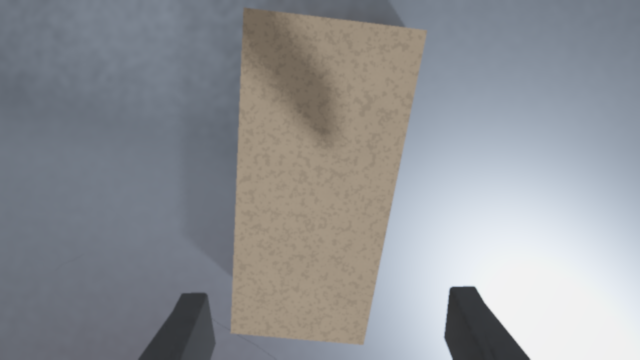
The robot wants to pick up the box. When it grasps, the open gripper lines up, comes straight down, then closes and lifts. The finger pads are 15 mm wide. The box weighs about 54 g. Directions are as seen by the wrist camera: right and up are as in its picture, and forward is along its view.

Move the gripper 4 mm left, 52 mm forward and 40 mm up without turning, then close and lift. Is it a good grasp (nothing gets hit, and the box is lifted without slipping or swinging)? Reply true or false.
true

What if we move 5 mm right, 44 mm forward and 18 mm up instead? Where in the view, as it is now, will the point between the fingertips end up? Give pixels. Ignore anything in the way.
(340, 229)

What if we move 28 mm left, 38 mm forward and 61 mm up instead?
(252, 117)

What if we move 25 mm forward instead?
(327, 290)
